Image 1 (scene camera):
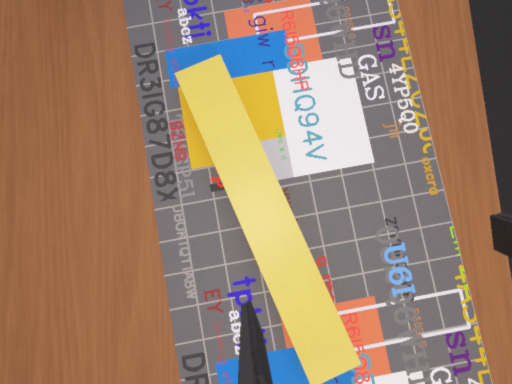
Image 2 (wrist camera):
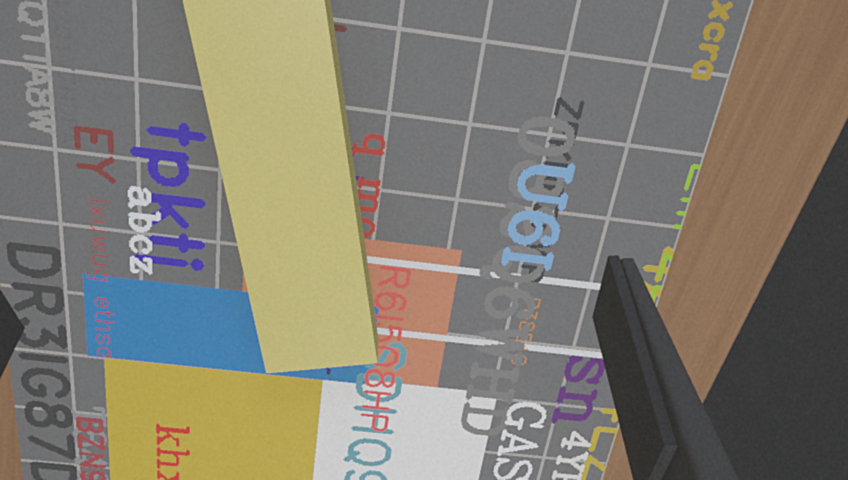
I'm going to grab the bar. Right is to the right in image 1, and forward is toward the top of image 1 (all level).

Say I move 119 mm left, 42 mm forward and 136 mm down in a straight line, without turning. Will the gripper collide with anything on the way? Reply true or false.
true
